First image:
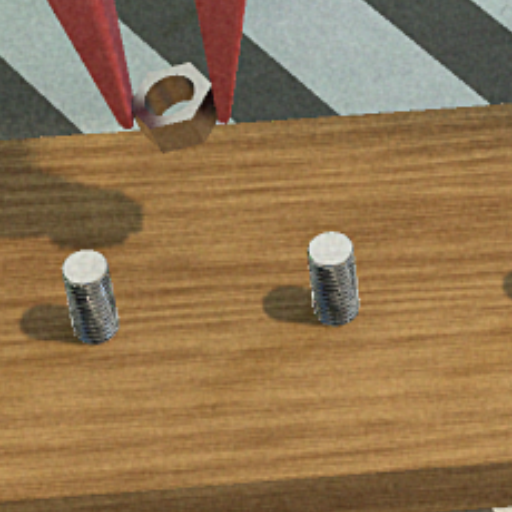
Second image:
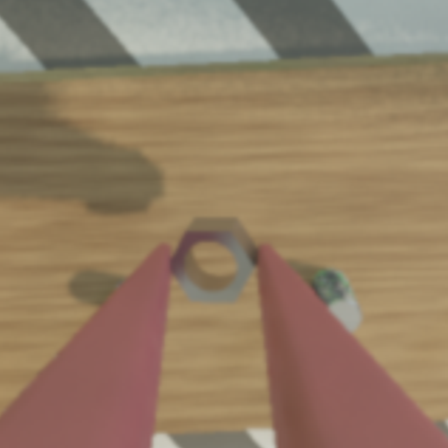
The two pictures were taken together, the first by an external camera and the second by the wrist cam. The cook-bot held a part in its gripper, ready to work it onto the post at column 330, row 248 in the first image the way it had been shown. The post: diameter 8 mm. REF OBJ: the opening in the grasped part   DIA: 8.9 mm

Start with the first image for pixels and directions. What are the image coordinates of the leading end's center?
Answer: [183, 121]
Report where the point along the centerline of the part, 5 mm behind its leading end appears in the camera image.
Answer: [173, 102]
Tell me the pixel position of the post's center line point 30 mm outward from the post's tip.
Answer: [317, 128]
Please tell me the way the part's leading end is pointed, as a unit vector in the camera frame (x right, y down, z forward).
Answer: [0.24, 0.64, 0.73]
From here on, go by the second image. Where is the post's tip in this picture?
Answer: [341, 318]
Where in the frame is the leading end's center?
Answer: [218, 252]
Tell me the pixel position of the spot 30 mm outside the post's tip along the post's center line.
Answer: [372, 396]
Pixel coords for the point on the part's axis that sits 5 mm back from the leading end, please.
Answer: [212, 263]
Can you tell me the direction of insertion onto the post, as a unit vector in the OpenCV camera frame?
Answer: [-0.02, -0.36, 0.93]
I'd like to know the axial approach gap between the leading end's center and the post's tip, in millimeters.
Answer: 12.7 mm
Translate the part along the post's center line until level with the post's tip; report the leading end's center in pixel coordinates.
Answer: [216, 227]
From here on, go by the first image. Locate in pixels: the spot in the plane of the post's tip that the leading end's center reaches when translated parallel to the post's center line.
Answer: [190, 170]
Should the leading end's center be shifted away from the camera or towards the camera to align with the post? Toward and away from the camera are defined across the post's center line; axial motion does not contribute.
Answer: towards
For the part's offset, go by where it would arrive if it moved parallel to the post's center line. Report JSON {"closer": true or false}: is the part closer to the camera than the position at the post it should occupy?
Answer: {"closer": false}
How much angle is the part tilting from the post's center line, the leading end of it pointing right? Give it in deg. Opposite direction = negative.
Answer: +13.4
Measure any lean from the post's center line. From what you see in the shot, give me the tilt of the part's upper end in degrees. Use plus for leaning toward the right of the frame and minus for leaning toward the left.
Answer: -13.4°
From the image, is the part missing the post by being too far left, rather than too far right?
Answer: Yes
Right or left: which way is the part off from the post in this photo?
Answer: It's off to the left.
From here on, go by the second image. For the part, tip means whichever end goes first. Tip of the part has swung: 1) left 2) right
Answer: 2
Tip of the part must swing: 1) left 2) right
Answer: 1
